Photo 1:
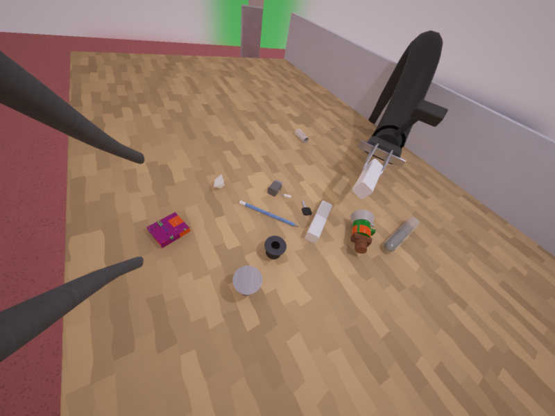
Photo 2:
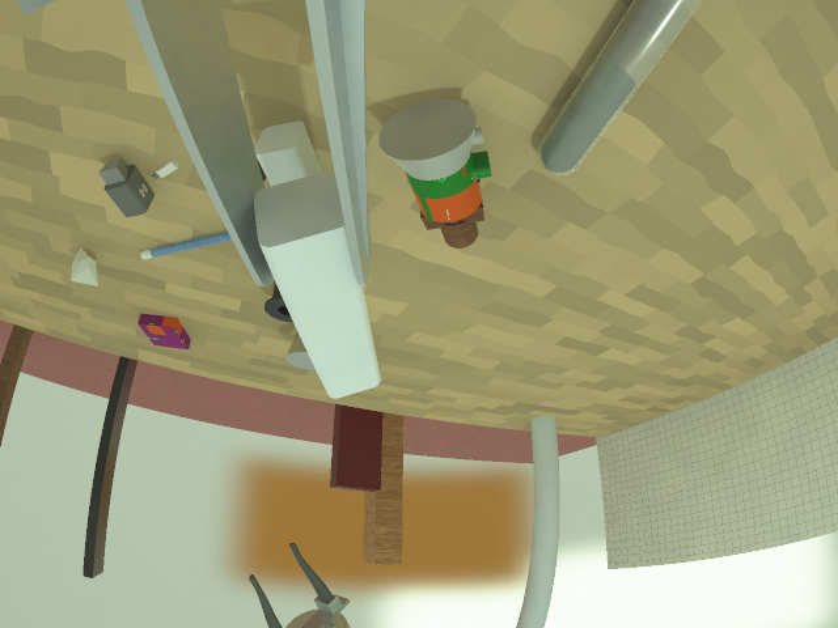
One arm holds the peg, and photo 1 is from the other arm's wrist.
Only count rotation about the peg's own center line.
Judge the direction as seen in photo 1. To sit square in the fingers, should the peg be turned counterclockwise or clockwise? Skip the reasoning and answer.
counterclockwise

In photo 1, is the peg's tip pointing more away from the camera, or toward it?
toward
